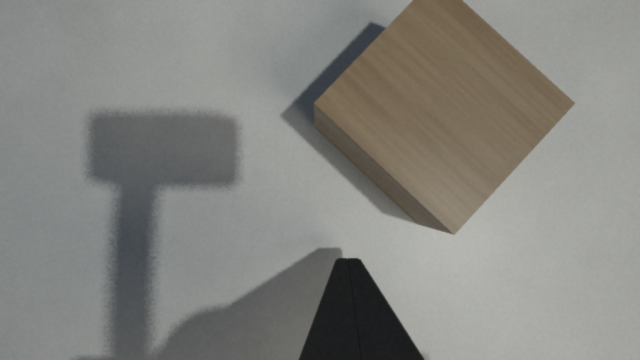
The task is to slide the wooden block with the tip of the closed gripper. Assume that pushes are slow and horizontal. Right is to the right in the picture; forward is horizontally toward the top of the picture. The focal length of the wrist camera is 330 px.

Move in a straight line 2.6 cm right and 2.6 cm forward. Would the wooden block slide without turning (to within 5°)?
No

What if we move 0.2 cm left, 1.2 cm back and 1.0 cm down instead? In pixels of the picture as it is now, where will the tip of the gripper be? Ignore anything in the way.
(339, 289)

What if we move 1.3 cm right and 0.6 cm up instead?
(389, 267)

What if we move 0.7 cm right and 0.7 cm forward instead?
(368, 241)
